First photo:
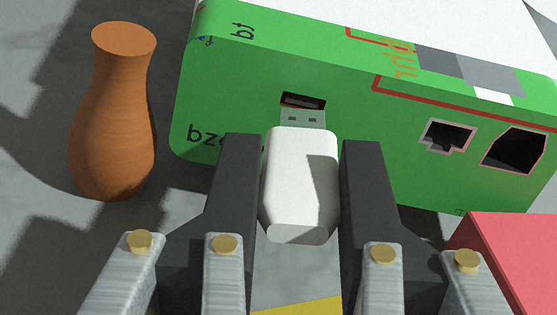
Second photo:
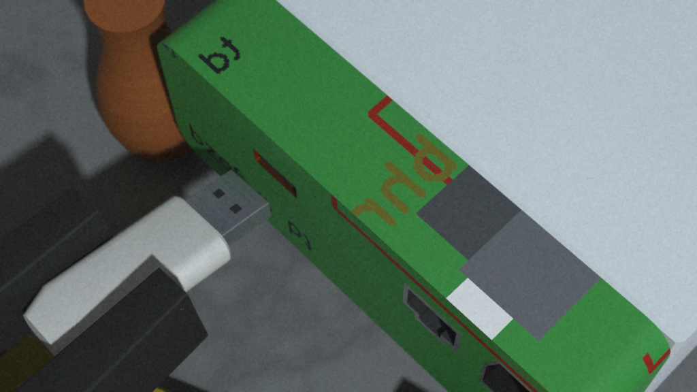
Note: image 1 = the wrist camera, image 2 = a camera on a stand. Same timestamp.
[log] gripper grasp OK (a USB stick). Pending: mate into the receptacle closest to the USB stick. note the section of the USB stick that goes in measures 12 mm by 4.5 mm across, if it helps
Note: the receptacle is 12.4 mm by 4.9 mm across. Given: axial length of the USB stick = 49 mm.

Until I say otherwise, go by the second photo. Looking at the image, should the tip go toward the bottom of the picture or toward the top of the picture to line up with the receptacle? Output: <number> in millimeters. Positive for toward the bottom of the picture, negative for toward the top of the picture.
0.2
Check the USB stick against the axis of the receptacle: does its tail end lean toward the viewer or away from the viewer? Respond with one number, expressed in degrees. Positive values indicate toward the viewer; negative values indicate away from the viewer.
4
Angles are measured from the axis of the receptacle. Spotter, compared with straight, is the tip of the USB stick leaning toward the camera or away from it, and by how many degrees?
Away from the camera, 4°
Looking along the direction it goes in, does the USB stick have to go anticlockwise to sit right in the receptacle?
No
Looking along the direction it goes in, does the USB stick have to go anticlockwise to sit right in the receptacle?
No
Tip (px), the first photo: (302, 115)
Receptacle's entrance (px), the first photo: (302, 102)
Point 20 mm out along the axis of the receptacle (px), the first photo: (302, 148)
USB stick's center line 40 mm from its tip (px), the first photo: (298, 208)
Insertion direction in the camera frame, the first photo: [0.03, -0.65, 0.76]
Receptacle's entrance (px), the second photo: (275, 173)
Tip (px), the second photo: (251, 192)
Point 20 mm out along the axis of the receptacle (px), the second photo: (199, 237)
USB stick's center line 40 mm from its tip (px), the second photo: (83, 311)
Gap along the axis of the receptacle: 6.2 mm
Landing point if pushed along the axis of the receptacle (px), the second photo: (274, 172)
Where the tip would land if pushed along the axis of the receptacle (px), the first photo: (302, 102)
